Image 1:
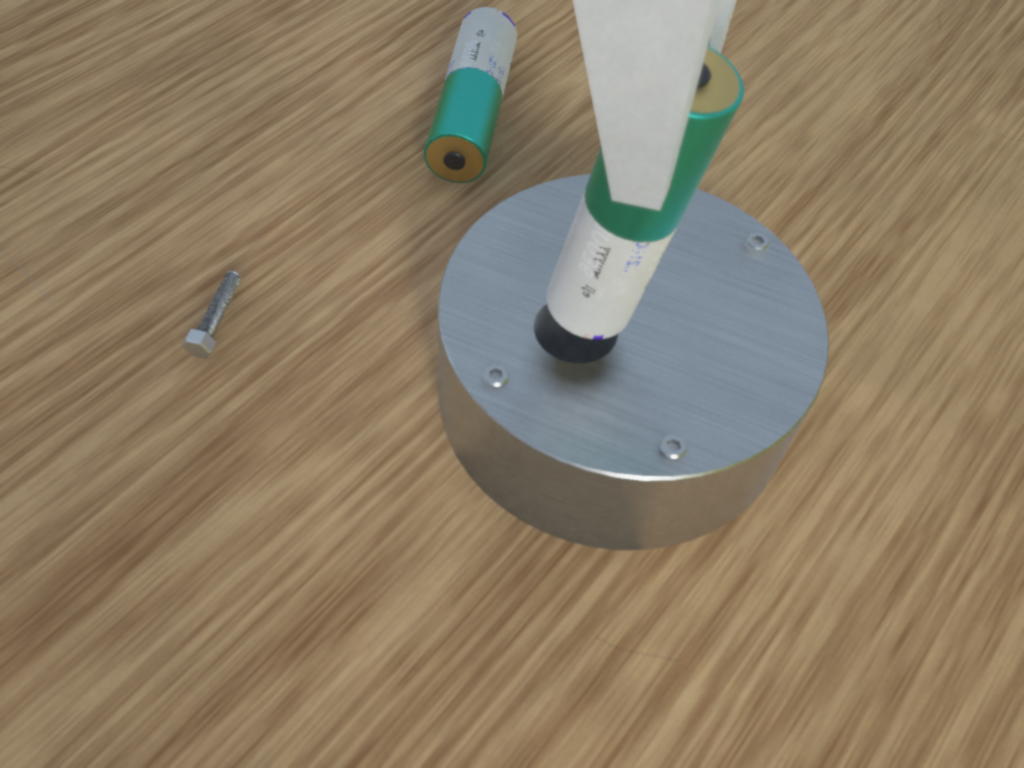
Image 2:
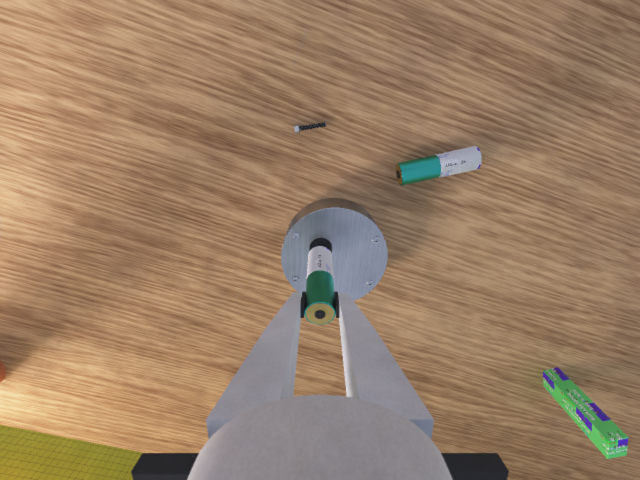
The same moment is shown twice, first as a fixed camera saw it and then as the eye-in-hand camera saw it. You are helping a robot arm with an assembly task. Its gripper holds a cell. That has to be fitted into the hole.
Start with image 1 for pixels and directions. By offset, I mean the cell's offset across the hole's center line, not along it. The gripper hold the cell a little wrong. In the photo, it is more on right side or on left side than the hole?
Right side

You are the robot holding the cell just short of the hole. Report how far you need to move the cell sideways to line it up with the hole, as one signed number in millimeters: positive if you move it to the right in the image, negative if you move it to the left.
-1.9 mm

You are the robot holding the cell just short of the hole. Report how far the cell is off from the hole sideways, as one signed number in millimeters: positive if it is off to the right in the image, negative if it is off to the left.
+1.9 mm

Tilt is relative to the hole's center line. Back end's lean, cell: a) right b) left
a

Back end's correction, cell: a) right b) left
b

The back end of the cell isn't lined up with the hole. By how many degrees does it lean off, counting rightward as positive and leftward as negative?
+8°

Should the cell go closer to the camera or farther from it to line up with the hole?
Farther

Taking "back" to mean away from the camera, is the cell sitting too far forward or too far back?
too far forward

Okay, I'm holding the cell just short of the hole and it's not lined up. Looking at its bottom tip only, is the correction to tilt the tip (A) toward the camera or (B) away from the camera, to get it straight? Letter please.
A

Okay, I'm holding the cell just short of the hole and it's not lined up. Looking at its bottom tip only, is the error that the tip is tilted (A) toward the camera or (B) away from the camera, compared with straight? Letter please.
B
